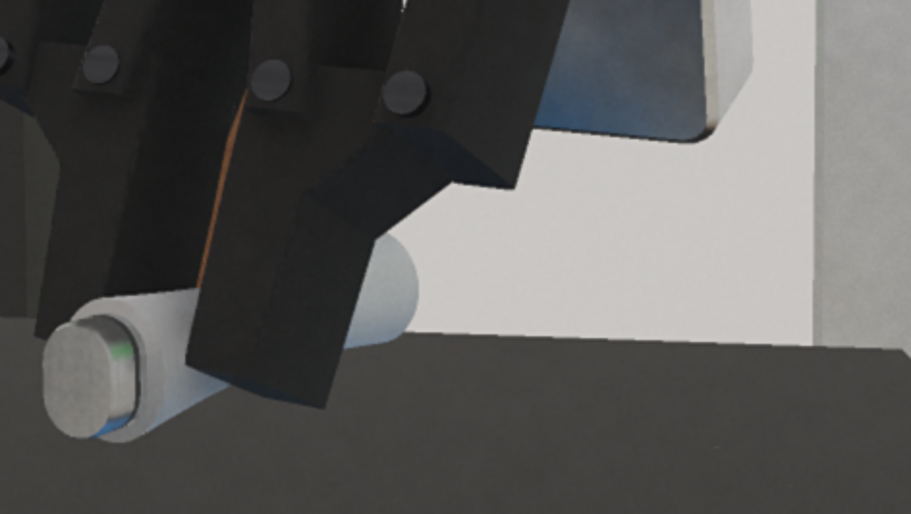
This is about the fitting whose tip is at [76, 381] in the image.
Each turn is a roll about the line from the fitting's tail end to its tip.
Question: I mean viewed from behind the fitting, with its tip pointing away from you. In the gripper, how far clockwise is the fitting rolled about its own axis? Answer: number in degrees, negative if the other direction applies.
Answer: 3.7
